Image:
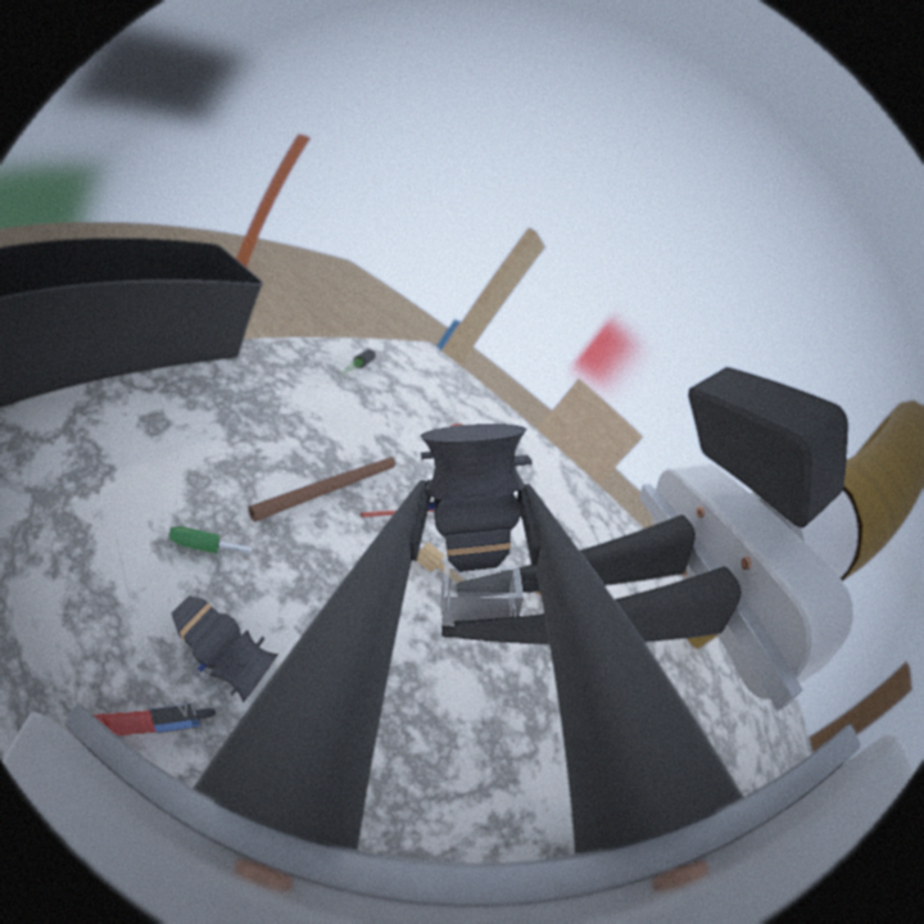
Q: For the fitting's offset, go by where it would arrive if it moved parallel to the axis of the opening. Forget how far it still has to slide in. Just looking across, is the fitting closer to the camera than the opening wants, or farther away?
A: farther away
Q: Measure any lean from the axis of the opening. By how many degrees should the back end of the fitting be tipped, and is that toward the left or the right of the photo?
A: 4°, toward the right.
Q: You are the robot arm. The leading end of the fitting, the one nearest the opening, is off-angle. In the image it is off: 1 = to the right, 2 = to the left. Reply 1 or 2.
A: 1
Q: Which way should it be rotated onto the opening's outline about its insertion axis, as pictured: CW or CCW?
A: CW
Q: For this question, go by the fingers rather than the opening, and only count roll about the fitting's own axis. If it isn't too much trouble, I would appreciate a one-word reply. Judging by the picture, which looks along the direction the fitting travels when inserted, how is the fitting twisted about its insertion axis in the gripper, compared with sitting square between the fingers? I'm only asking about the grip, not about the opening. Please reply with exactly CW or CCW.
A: CCW
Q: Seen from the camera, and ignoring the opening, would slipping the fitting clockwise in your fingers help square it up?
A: Yes
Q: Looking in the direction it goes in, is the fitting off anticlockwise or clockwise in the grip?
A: anticlockwise
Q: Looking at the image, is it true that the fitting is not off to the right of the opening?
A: Yes
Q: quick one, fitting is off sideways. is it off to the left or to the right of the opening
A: to the left
